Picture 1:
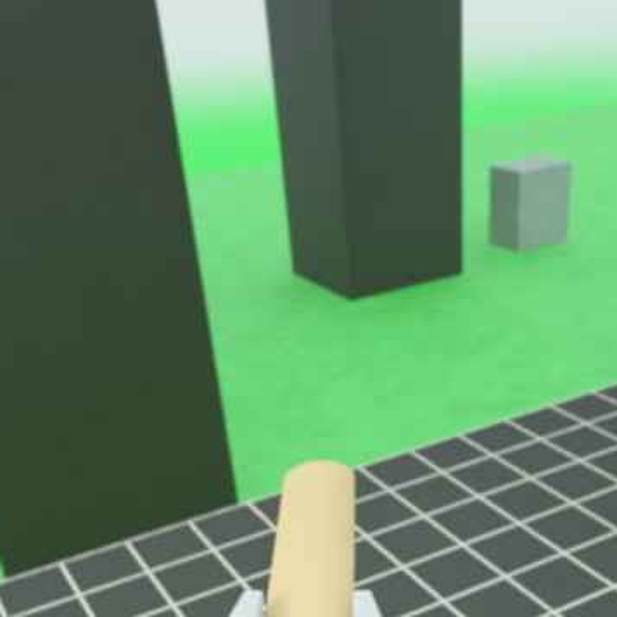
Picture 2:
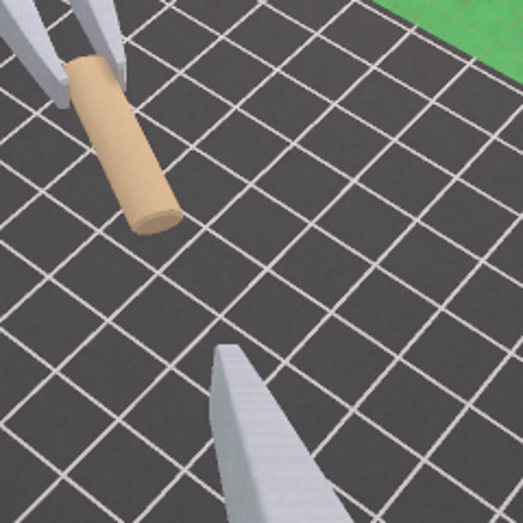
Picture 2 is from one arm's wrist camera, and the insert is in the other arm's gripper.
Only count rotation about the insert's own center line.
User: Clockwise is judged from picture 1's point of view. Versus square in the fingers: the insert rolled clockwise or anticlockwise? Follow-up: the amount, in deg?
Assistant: 6° anticlockwise

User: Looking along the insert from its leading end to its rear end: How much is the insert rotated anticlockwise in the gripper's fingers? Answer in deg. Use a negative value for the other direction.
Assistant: -6

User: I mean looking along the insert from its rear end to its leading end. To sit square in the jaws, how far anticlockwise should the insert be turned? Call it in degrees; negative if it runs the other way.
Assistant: -6
